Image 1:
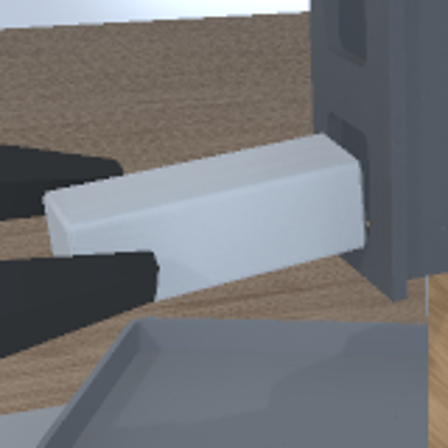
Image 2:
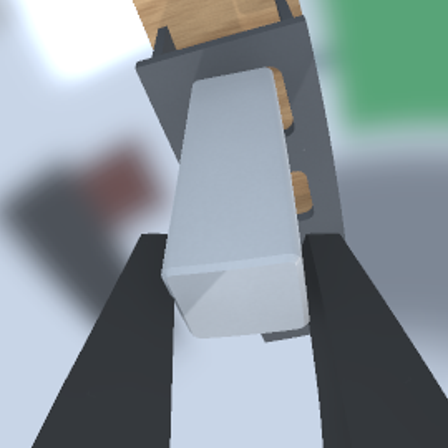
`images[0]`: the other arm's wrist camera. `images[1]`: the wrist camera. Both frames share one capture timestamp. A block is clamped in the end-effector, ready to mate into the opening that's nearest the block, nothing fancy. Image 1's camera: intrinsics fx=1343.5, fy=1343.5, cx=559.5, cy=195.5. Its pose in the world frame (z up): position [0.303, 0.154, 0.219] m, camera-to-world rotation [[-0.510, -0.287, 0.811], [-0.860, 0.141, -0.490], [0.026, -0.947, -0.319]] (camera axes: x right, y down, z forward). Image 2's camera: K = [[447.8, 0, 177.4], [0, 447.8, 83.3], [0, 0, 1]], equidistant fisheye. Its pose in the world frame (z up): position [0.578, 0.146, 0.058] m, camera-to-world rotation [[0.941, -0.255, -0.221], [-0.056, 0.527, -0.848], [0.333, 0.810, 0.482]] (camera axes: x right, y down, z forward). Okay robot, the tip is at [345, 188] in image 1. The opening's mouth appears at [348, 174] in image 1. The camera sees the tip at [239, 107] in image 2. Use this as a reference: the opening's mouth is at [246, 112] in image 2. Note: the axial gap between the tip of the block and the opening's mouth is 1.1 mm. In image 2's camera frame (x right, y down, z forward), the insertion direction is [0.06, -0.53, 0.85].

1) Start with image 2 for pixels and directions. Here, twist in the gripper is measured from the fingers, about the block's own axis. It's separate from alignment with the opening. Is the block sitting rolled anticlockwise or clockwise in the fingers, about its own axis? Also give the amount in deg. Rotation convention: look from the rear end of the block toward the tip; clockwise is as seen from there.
17 degrees anticlockwise

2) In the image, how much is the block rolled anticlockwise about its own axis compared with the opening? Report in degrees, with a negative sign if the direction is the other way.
-4

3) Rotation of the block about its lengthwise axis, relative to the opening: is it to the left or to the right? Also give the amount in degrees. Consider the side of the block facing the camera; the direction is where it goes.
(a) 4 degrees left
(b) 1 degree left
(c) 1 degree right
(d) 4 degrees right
d

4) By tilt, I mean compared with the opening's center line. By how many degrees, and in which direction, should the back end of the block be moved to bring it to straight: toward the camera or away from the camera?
4°, away from the camera

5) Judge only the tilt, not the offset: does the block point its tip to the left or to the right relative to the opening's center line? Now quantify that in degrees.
2 degrees right

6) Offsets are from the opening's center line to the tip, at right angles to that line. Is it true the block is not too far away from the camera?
Yes

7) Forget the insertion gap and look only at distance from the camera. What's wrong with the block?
Too close to the camera.
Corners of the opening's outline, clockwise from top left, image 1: [326, 109], [368, 135], [370, 241], [329, 209]
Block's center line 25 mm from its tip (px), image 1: [236, 214]
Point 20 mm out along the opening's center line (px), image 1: [260, 186]
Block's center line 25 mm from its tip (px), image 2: [240, 166]
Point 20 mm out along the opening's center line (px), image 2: [251, 161]
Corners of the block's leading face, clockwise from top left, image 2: [194, 82], [268, 68], [280, 130], [212, 142]
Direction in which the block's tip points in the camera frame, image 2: [0.10, -0.47, 0.88]
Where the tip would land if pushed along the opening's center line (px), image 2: [238, 104]
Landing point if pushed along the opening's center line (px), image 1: [350, 188]

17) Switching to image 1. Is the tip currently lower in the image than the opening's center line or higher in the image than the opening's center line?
Lower

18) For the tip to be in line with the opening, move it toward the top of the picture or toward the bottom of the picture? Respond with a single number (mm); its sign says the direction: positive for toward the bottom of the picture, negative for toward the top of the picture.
-3.1
